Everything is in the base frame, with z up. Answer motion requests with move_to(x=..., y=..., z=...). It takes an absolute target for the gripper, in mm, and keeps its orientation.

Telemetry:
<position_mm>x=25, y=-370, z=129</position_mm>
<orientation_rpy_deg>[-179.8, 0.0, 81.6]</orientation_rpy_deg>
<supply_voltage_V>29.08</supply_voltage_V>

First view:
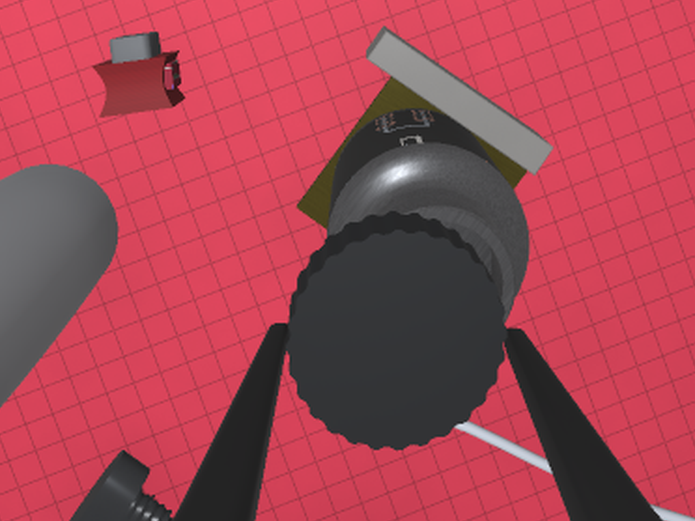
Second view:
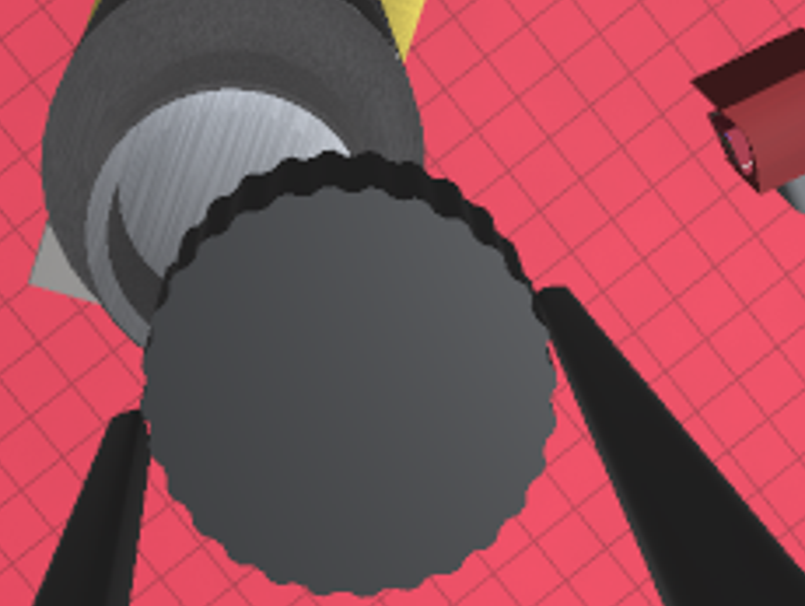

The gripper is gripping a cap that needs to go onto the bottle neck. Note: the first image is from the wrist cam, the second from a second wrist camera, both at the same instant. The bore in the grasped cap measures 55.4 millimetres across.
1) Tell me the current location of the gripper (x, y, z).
x=25, y=-370, z=129
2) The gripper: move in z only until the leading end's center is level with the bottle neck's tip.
move_to(x=25, y=-370, z=100)
